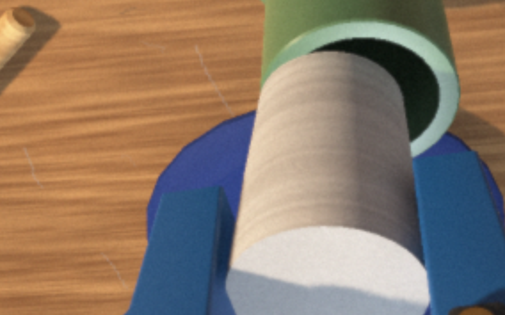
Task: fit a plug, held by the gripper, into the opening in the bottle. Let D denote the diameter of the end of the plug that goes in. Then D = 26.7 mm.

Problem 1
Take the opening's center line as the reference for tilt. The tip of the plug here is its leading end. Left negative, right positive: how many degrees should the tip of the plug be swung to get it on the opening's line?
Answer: -2°

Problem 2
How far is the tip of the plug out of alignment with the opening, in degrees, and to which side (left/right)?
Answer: 2 degrees, right

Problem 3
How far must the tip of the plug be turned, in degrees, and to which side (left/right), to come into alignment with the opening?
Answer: 2 degrees, left

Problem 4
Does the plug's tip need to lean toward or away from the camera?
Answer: It needs to lean away from the camera.

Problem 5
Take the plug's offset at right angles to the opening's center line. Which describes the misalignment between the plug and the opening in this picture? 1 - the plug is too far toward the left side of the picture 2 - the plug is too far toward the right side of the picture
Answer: 1

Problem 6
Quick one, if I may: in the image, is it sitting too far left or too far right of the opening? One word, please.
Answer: left

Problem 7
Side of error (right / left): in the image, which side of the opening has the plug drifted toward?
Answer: Left
